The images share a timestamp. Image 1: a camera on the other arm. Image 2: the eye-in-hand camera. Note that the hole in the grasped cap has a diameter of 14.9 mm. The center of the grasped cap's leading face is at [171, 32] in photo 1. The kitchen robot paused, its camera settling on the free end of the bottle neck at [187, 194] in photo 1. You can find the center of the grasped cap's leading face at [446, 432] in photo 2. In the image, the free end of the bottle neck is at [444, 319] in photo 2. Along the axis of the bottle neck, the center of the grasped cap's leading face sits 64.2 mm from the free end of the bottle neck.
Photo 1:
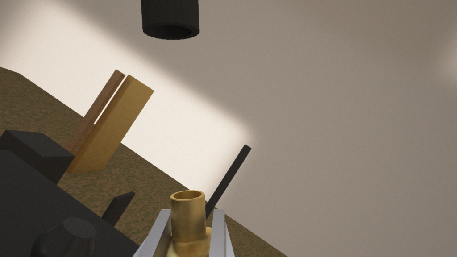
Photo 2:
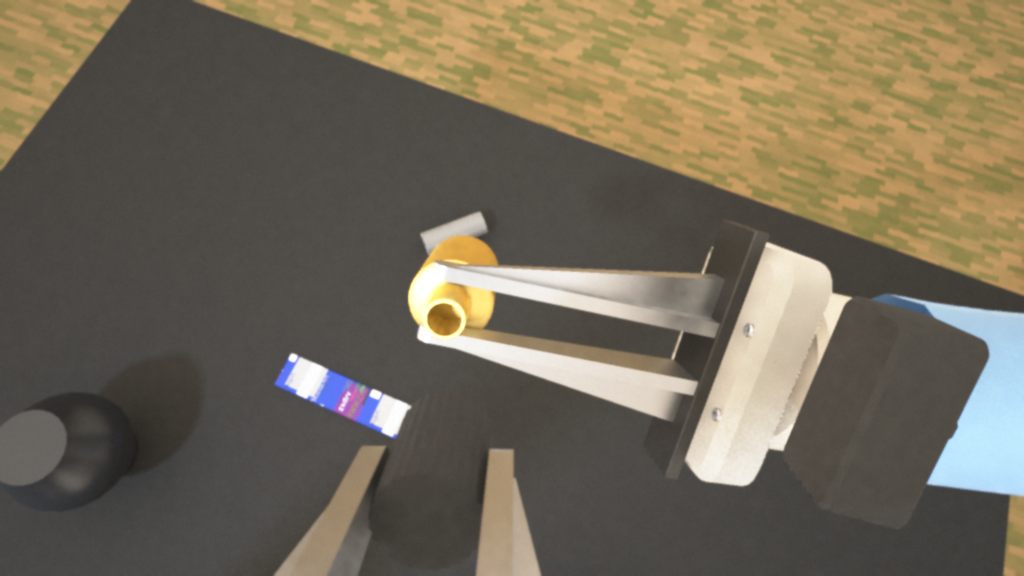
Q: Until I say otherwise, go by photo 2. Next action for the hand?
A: Shift the grasped cap 9.6 mm to the left and 1.2 mm nearer to the camera. Then guide it straight on.
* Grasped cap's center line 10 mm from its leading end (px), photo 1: [170, 4]
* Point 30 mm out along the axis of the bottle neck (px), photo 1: [184, 123]
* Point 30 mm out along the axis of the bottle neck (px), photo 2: [430, 355]
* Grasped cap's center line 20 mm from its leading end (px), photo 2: [434, 487]
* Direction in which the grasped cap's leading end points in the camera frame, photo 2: [0.02, -0.29, 0.96]
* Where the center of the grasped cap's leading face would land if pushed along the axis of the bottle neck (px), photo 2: [471, 331]
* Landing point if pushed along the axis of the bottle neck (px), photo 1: [179, 202]
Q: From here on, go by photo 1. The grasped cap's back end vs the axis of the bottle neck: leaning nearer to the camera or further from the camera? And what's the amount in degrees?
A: 0.3° nearer
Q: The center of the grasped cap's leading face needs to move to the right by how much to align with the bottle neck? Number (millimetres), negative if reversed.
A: +3.3
